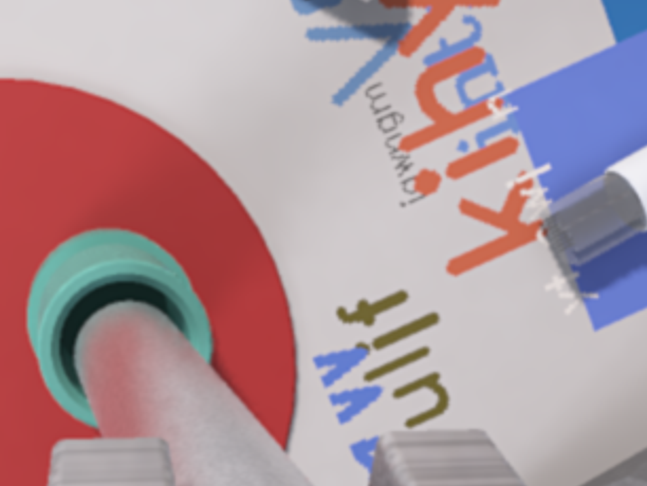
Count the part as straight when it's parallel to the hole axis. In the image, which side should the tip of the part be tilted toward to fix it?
Right

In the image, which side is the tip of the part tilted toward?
Left

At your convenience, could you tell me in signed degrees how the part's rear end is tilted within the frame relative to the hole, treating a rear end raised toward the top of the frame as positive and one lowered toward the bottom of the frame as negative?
-3.9°
